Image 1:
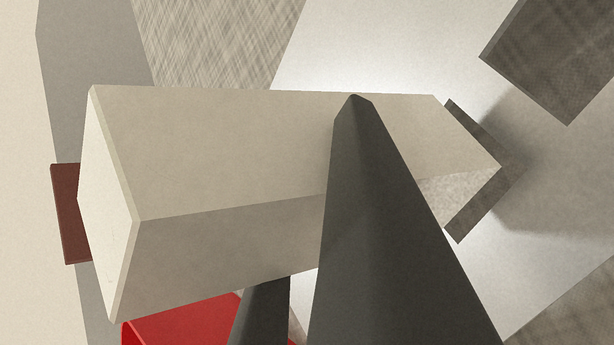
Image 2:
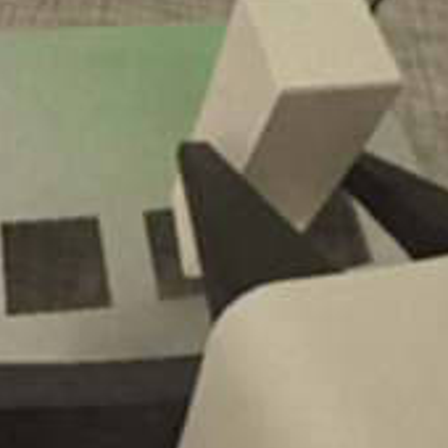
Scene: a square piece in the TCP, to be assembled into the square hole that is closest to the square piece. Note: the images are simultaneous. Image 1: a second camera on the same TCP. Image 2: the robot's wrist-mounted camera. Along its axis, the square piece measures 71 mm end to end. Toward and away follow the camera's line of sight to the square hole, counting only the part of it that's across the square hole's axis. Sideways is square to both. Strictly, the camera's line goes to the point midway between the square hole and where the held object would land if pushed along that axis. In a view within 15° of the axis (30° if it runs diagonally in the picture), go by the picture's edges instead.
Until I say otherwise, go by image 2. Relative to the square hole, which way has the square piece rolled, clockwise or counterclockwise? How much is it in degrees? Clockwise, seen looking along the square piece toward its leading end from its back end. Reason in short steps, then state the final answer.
Across its leading end, its midline runs from (180, 235) to (261, 226)
Matched to the square hole, that would run from (180, 237) to (261, 224)
So it's rolled about 3° clockwise
Final answer: clockwise, 3 degrees

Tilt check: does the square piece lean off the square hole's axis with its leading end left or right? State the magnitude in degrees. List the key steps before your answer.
Leading end at (221, 231)
50 mm back along its center line: (285, 110)
If it were straight, that would be at (294, 109)
The difference has a component of 7.0 px left
At about 5.27 px/mm, that's 7.0 / 5.27 = 1.3 mm
Its back end leans asin(1.3 / 50) = 1° that way, so its leading end points right
Final answer: right, 1 degree

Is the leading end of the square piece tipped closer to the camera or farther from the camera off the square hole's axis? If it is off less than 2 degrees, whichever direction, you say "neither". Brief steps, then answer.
If it were straight, the square piece would be seen about 31° from end-on
It's seen about 30° from end-on
Its back end leans 31 - 30 = 1° closer to the camera, so its leading end points farther from the camera
Final answer: neither
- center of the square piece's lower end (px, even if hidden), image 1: (436, 165)
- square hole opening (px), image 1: (453, 171)
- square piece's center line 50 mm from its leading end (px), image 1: (243, 189)
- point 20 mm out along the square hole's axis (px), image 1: (401, 176)
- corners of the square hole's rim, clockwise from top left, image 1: (449, 97), (528, 169), (457, 244), (396, 173)
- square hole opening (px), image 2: (198, 249)
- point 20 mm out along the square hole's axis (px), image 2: (220, 213)
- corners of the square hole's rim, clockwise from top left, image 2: (142, 210), (232, 200), (255, 287), (159, 301)
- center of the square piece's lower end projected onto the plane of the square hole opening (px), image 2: (210, 248)
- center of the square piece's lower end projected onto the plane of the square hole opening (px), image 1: (462, 163)

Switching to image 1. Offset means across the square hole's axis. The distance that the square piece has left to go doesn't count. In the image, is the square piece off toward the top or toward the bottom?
Top

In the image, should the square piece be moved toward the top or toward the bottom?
Bottom

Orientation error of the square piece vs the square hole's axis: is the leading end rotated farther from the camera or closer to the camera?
closer

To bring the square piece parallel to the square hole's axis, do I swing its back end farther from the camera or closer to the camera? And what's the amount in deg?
closer, 2 degrees
